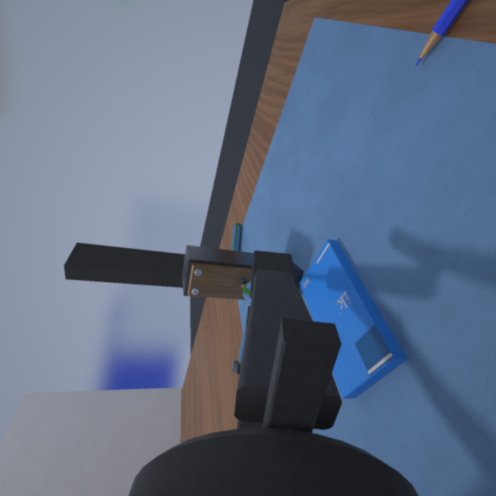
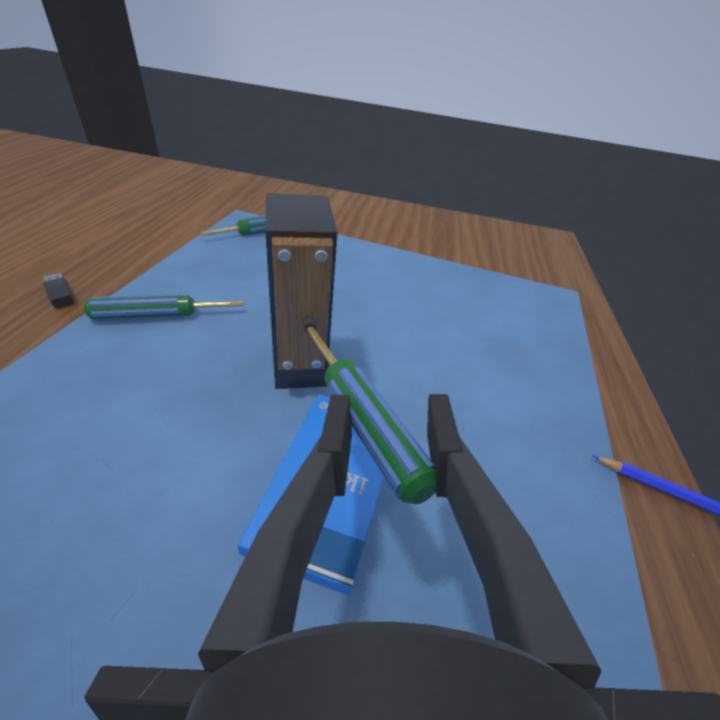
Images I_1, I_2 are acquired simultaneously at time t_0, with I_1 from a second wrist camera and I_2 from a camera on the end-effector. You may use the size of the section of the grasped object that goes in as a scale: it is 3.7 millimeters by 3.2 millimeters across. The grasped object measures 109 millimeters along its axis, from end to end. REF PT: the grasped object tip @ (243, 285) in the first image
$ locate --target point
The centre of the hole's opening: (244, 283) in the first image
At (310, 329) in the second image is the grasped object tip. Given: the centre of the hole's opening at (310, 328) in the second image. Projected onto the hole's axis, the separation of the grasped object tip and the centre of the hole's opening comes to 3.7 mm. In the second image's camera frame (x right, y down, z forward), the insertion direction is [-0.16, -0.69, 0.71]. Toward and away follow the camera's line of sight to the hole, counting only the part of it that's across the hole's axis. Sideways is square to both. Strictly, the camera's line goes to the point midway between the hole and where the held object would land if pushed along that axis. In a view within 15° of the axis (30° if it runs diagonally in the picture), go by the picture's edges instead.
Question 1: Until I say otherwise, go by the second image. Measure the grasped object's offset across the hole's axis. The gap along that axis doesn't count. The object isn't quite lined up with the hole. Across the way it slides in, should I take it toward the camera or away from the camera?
away
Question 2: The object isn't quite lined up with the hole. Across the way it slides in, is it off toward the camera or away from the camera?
toward
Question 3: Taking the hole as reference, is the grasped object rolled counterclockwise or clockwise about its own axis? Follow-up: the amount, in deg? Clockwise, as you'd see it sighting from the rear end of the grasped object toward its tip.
Hard to tell from this view: somewhere between 3° counterclockwise and 47° counterclockwise. A closer look or another angle would help.
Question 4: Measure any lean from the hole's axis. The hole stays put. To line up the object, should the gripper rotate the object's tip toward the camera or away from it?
Rotate the tip 4° toward the camera.
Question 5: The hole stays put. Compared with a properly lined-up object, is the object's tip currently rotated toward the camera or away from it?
The tip is rotated 4° away from the camera.
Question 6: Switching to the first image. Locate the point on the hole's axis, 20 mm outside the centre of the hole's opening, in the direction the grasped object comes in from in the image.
(250, 293)
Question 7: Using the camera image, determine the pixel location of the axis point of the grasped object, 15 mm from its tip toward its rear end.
(246, 287)
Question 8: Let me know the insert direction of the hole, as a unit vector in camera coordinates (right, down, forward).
[-0.26, -0.27, 0.93]
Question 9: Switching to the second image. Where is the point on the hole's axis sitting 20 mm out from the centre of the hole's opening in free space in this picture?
(312, 353)
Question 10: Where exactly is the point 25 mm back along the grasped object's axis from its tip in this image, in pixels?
(328, 355)
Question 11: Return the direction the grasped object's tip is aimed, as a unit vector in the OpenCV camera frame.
[-0.44, -0.57, 0.69]
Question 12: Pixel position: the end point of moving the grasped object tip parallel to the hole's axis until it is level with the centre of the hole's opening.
(309, 324)
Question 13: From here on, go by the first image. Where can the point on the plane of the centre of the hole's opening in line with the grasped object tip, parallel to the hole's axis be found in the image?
(242, 283)
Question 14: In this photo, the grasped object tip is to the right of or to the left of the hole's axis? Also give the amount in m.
0.002 m left
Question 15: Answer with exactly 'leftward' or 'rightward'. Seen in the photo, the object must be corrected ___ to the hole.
rightward
